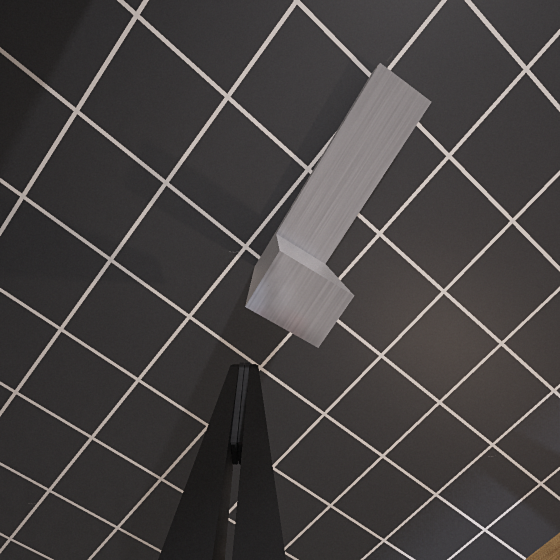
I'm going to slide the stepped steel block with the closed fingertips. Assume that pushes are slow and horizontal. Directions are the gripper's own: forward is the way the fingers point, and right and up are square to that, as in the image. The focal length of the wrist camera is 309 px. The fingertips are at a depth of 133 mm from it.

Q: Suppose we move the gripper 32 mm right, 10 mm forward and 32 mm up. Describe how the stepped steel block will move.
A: It slides, and turns counterclockwise by about 10° (seen from above).

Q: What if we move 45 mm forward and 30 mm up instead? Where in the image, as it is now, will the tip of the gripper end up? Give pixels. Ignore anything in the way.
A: (249, 261)

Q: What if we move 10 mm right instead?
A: (267, 372)
